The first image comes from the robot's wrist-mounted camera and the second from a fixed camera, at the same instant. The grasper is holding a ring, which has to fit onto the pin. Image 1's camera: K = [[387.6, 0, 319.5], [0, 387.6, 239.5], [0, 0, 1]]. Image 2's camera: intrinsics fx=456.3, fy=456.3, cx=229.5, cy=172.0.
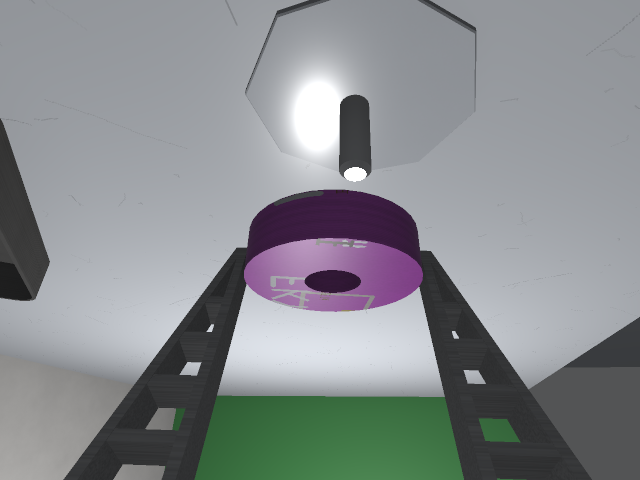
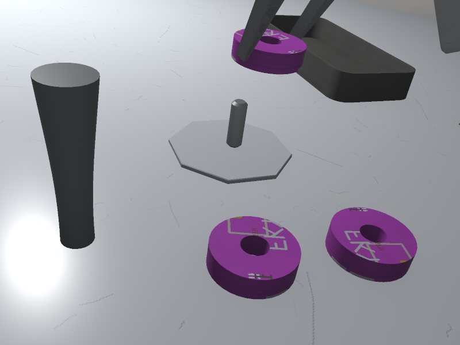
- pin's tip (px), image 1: (355, 174)
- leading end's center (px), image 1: (332, 239)
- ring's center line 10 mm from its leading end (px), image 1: (332, 268)
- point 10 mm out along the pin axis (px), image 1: (355, 196)
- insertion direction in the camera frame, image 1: [0.03, -0.88, 0.48]
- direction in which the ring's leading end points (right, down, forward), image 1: [0.02, -0.87, 0.50]
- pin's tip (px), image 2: (240, 101)
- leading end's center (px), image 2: (266, 60)
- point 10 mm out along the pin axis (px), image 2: (241, 88)
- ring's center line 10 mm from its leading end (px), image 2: (269, 46)
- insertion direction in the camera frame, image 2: [-0.12, 0.84, 0.53]
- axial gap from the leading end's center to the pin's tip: 34.8 mm
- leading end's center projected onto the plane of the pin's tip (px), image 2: (259, 104)
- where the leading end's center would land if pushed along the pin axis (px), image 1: (334, 152)
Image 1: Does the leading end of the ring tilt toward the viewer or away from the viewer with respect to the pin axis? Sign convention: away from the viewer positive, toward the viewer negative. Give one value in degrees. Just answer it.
1.4
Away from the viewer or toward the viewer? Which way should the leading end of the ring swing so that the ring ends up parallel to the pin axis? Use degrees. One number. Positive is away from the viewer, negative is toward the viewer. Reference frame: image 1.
-1.4
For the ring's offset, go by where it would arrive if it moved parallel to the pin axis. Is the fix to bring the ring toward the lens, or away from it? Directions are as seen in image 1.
Away from the lens, 12.4 mm.
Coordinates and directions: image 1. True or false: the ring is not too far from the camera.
True
